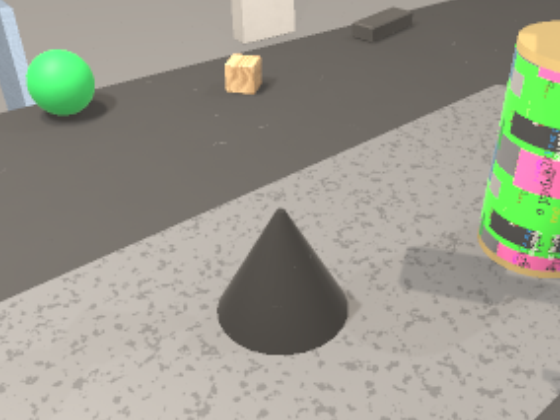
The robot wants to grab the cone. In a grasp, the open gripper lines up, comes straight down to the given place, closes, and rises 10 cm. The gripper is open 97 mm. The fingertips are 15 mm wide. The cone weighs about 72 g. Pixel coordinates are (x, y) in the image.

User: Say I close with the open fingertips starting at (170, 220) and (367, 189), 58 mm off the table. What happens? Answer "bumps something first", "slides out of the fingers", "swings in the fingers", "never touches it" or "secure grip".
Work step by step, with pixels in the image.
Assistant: Way in: clear.
The fingers overlap it by 2 mm from their tips.
They meet a corner or a slope.
That's too steep for friction to hold.
Answer: slides out of the fingers
